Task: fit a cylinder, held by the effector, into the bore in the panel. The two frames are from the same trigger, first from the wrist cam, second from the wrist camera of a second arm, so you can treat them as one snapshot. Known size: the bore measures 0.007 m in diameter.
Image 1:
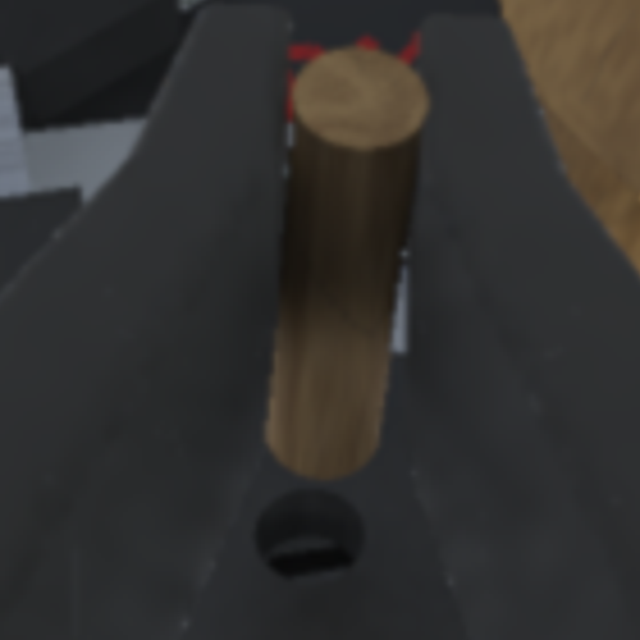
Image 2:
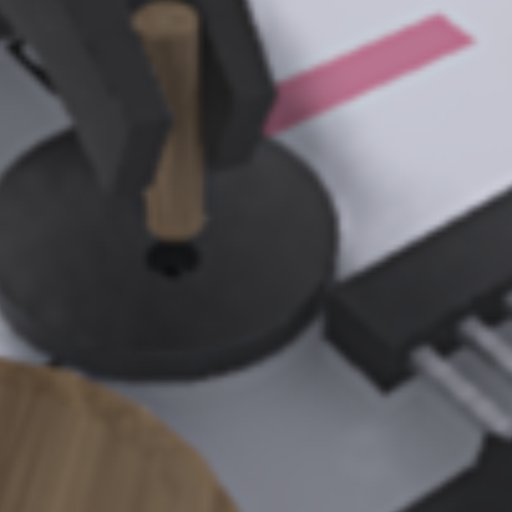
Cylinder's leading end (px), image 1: (322, 431)
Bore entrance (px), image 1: (310, 535)
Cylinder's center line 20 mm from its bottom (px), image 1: (346, 223)
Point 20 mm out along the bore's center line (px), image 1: (316, 336)
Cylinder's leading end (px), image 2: (175, 220)
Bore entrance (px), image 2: (172, 257)
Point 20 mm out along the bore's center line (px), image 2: (175, 138)
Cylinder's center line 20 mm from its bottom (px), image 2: (169, 91)
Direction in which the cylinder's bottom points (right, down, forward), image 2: [-0.08, 0.74, 0.66]
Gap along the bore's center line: 8.4 mm
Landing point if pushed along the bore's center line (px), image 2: (174, 268)
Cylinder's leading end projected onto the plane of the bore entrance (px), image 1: (319, 510)

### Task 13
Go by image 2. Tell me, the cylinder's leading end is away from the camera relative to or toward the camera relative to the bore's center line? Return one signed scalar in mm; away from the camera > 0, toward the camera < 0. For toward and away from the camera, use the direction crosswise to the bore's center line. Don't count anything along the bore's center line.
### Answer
-1.9

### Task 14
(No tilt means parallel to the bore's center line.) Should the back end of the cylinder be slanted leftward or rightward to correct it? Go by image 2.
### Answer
It should be slanted rightward.

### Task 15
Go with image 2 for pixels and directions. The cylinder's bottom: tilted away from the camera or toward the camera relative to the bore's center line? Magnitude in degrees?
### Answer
Toward, 1°
